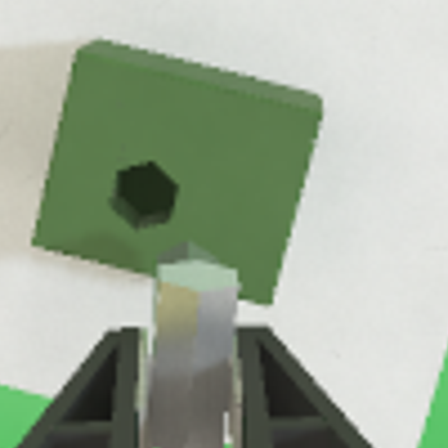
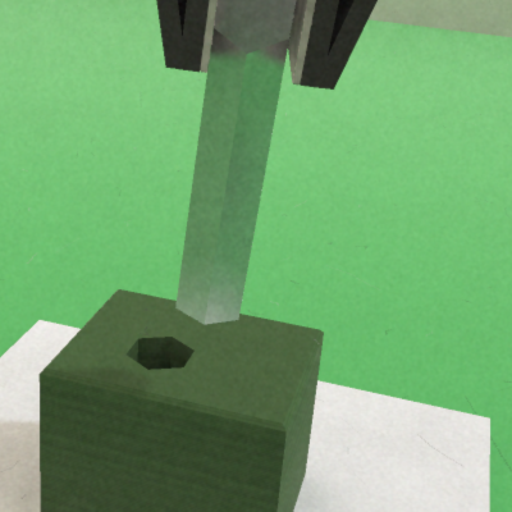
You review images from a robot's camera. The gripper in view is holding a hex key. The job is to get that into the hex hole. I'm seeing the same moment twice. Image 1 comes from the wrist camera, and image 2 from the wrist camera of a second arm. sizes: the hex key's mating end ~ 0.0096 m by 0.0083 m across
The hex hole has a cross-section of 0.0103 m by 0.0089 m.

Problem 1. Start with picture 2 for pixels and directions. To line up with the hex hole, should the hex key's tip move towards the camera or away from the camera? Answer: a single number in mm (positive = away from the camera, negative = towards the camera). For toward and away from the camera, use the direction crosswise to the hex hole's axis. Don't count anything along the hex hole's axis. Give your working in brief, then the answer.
Tip at [208, 306], hex hole at [160, 352]
Gap along the axis ≈ 12.5 mm
Pushed straight in, it lands at [202, 387]
Its miss has a component of 32.1 px towards the camera
Scale that way ≈ 3.73 px/mm
Offset = 32.1 / 3.73 = 8.6 mm
So: 8.6
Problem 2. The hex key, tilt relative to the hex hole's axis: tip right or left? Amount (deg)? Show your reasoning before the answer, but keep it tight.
Tip at [208, 306]
30 mm back along its center line: [242, 96]
If it were straight, that would be at [225, 84]
The difference has a component of 16.3 px right
At about 8.5 px/mm, that's 16.3 / 8.5 = 1.9 mm
Its back end leans asin(1.9 / 30) = 4° that way, so its tip points left
So: 4 deg left
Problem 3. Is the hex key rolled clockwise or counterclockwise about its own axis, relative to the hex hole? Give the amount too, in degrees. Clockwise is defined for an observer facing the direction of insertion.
10 deg counterclockwise
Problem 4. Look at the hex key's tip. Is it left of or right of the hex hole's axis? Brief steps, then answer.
Tip at [208, 306], hex hole at [160, 352]
Gap along the axis ≈ 12.5 mm
Pushed straight in, it lands at [202, 387]
Its miss has a component of 44.5 px right
Scale that way ≈ 7.02 px/mm
Offset = 44.5 / 7.02 = 6.3 mm
So: right
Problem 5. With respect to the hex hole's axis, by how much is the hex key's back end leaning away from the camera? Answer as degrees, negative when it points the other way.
-8
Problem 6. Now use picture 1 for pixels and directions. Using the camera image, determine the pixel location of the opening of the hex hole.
[143, 196]
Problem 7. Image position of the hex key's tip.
[185, 272]
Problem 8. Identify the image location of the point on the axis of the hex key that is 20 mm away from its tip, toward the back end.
[187, 327]
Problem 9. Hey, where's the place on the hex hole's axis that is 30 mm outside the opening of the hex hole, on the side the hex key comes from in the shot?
[122, 234]
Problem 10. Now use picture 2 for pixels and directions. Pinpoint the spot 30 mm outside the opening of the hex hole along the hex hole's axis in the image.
[170, 158]
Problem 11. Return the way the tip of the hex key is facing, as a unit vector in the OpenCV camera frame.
[-0.11, 0.86, 0.50]
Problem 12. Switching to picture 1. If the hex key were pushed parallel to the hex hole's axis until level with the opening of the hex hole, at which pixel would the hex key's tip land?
[191, 254]
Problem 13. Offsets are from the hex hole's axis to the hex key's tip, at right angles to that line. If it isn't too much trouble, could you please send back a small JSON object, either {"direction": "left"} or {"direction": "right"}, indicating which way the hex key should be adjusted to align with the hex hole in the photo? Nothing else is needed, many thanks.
{"direction": "left"}
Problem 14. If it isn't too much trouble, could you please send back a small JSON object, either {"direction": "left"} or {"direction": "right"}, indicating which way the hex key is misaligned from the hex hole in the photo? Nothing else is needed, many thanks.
{"direction": "right"}
